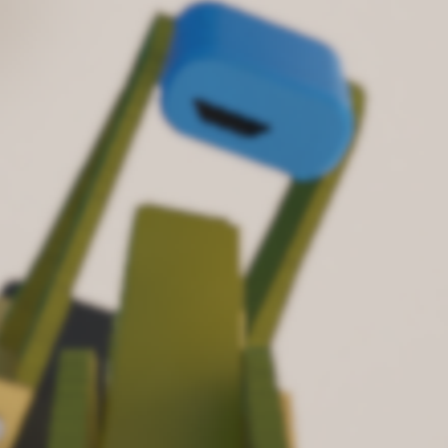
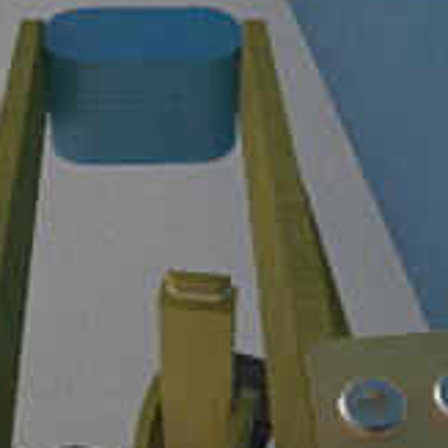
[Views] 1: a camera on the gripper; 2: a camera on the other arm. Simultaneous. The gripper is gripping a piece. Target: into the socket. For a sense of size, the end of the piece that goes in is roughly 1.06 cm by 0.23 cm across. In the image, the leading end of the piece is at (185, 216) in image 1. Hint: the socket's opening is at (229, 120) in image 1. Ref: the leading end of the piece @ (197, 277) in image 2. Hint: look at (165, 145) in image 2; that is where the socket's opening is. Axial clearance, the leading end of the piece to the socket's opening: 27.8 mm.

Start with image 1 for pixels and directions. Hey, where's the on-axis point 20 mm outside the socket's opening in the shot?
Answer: (229, 196)
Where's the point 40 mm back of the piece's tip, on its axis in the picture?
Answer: (172, 405)
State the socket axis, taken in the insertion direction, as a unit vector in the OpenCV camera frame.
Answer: [0.04, -0.44, 0.89]
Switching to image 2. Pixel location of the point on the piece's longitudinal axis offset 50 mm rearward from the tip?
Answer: (196, 427)
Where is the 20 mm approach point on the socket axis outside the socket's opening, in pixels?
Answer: (164, 243)
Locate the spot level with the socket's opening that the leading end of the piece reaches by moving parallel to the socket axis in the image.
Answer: (203, 146)
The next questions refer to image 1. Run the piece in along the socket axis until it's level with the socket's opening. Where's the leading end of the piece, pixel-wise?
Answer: (191, 109)
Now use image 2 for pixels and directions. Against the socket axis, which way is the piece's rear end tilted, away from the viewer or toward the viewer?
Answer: Away
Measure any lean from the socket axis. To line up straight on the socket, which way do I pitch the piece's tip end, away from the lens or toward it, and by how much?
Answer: Away from the lens, 5°
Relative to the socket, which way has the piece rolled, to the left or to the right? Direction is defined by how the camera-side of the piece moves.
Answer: Left
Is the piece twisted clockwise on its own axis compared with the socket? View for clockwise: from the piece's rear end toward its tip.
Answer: No
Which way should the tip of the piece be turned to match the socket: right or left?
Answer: Right
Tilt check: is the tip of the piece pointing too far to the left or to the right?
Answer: left
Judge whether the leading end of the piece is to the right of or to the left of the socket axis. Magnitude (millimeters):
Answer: Right, 5.5 mm
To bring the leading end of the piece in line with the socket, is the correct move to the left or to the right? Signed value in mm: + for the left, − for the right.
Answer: 5.5
